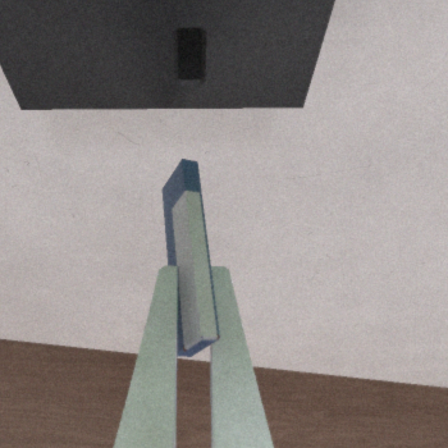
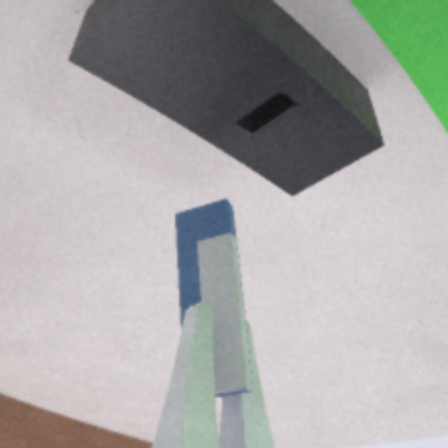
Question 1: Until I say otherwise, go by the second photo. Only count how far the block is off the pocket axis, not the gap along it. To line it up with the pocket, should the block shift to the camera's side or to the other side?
the camera's side
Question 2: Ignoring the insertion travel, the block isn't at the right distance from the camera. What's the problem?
It's too far from the camera.
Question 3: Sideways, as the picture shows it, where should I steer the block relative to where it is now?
Further right
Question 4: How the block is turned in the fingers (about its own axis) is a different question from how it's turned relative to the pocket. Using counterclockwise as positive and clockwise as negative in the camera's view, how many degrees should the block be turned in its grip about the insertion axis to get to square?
+24.8°
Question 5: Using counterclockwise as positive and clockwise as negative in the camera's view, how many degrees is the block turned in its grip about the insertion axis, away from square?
-24.8°
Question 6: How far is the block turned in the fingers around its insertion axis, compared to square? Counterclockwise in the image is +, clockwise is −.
-24.8°
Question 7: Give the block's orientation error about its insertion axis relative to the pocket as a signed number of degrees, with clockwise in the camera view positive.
24.8°
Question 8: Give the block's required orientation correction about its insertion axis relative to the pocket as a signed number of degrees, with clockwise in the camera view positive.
-24.8°
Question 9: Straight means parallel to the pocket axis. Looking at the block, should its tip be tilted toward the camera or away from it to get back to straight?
away
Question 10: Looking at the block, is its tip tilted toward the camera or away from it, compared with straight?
toward
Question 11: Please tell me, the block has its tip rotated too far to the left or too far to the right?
Too far to the left.
